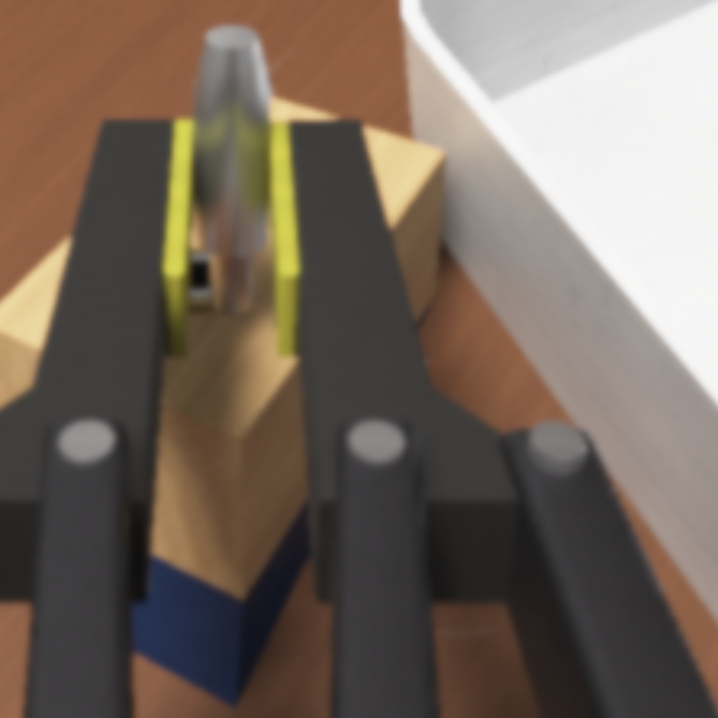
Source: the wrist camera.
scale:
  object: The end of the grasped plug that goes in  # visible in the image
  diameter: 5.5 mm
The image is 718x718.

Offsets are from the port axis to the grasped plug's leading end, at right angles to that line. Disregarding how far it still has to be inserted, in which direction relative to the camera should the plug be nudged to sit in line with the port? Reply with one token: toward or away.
away
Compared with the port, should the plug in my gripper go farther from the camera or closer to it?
It should go farther from the camera.
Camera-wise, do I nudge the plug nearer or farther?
farther
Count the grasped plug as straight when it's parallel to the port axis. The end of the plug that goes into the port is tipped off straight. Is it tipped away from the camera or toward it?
toward
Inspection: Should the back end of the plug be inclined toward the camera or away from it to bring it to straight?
The back end should be inclined 5° toward the camera.
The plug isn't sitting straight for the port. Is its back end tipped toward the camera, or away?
Away
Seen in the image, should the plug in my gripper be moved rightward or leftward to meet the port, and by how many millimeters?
Leftward, 4.3 mm
